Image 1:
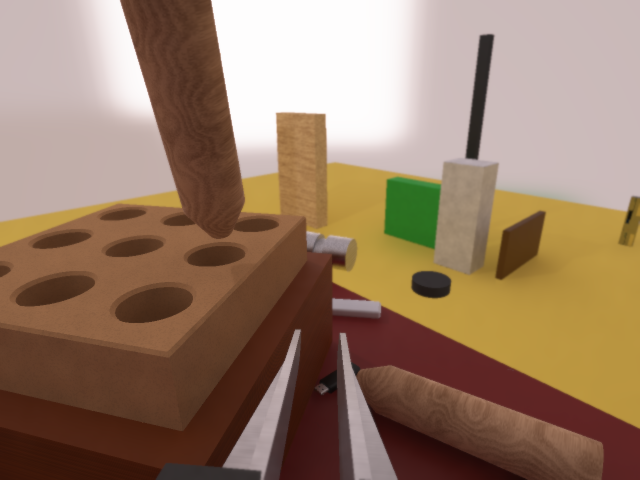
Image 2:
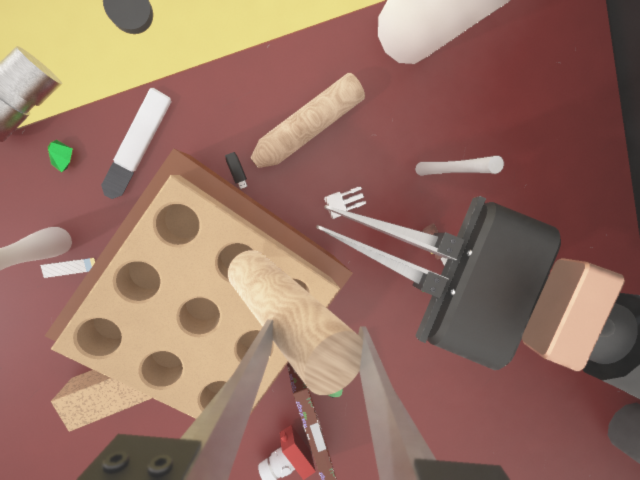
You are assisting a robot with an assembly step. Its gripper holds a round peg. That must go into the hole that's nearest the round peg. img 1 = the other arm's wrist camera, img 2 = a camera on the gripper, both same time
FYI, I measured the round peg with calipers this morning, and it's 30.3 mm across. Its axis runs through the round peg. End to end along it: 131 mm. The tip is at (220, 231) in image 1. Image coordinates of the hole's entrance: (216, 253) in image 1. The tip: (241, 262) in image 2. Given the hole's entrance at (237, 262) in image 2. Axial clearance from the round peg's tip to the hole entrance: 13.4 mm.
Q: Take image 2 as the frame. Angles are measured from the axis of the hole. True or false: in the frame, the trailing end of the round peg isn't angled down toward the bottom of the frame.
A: False
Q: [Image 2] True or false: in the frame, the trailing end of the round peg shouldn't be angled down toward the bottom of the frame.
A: True
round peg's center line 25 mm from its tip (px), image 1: (211, 191)
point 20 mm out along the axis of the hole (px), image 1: (212, 218)
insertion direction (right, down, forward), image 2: [-0.19, -0.18, 0.97]
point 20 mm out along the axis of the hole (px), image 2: (236, 269)
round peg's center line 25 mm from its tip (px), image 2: (252, 274)
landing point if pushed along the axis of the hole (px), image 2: (241, 258)
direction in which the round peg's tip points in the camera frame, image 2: [-0.49, -0.28, 0.83]
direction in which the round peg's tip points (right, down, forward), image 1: [0.01, 0.76, 0.65]
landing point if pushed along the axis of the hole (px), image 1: (223, 254)
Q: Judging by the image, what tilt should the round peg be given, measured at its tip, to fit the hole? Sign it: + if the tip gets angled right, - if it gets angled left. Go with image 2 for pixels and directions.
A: 18°
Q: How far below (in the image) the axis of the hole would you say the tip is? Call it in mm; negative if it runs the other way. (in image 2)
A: -3.3
